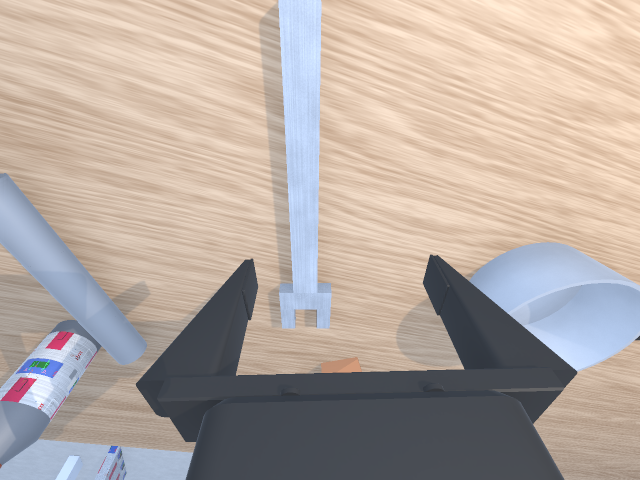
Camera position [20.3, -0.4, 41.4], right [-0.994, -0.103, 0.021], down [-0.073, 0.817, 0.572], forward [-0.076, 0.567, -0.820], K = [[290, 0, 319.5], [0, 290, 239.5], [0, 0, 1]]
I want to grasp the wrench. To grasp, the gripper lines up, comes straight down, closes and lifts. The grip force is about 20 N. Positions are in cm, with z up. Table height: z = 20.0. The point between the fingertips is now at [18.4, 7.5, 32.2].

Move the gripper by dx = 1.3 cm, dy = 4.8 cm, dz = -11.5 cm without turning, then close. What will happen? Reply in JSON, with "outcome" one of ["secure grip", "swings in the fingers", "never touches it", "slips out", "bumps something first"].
{"outcome": "secure grip"}
